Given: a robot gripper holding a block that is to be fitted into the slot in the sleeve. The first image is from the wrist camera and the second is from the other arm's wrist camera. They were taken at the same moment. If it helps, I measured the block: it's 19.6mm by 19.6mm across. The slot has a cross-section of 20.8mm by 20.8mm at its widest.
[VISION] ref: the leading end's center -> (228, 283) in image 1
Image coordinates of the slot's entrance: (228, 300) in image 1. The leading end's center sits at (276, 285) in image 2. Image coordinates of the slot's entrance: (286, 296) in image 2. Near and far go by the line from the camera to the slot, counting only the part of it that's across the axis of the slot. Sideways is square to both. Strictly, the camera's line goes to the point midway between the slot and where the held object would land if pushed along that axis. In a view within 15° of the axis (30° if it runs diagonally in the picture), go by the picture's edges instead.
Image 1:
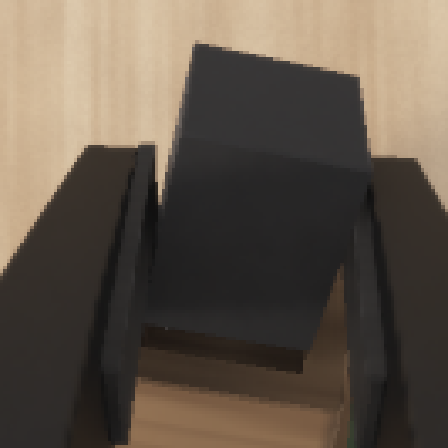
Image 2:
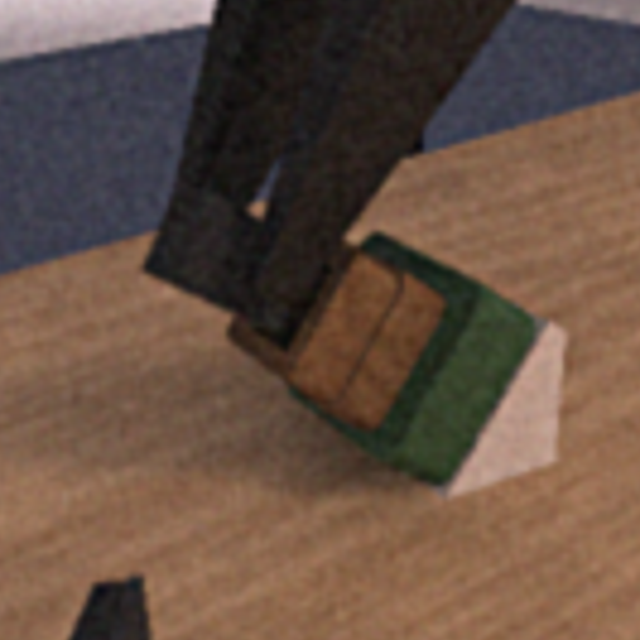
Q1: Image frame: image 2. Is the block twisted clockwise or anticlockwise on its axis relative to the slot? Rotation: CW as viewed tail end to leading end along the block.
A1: anticlockwise
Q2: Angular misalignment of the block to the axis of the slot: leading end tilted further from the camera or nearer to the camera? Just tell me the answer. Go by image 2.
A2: nearer
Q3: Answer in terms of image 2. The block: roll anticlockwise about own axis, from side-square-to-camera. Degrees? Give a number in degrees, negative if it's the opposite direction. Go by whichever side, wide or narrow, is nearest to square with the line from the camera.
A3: 5
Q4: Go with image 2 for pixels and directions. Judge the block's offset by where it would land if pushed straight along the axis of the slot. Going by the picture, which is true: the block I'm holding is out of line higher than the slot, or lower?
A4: higher
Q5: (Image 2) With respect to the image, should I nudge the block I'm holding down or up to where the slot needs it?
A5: down
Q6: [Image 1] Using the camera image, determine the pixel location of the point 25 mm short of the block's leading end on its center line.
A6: (275, 110)
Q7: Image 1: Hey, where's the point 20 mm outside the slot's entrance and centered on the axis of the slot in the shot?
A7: (242, 169)
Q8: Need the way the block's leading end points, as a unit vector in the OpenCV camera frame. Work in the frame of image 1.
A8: [-0.28, 0.77, 0.57]
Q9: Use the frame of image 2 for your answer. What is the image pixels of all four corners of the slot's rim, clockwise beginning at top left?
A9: (286, 241), (333, 268), (286, 354), (242, 323)
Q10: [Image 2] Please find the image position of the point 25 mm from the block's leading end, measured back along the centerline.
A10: (179, 235)
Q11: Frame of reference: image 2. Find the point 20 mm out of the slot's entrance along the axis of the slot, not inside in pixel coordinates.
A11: (217, 258)
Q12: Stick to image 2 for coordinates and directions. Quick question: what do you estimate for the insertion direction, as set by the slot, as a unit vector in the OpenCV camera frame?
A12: [0.68, 0.22, 0.70]
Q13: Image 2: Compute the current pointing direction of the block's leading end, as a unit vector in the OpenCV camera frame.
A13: [0.75, 0.25, 0.61]
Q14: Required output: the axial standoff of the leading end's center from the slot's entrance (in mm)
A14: 3.8 mm
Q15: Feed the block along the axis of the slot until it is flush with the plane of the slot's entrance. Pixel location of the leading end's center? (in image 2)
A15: (289, 292)
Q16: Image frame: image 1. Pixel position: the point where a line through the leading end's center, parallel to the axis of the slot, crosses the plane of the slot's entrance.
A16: (226, 306)
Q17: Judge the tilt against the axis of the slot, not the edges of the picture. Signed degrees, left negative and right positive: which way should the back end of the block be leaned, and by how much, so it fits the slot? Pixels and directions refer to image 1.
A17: -7°
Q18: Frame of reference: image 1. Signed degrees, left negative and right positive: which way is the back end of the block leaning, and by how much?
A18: +7°
